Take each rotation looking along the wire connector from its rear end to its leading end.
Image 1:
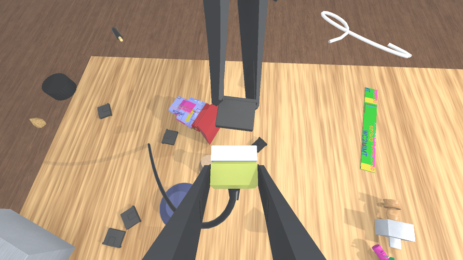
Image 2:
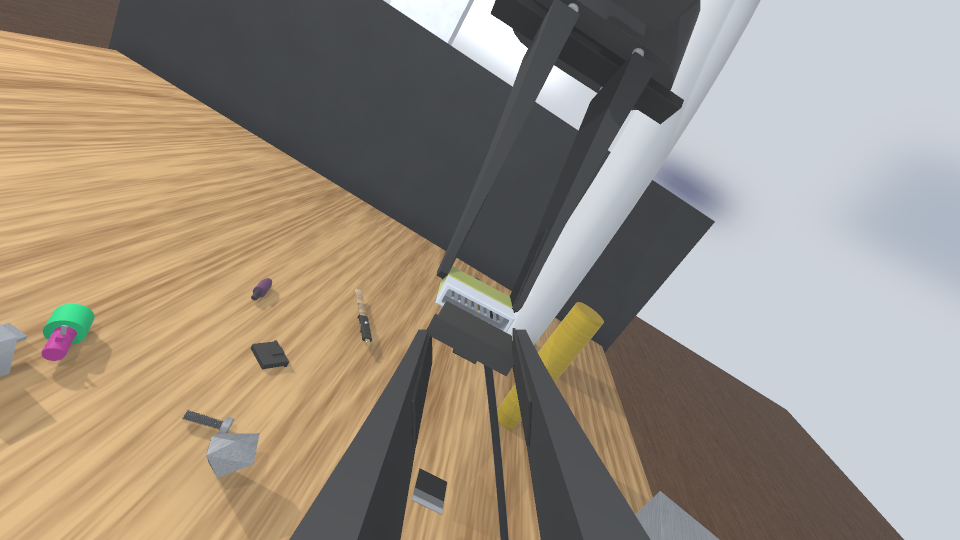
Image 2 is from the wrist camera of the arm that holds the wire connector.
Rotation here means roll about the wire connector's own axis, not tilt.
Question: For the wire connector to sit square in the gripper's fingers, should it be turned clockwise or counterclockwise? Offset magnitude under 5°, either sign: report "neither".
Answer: counterclockwise
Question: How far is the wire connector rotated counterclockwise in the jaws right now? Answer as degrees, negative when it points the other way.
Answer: -28
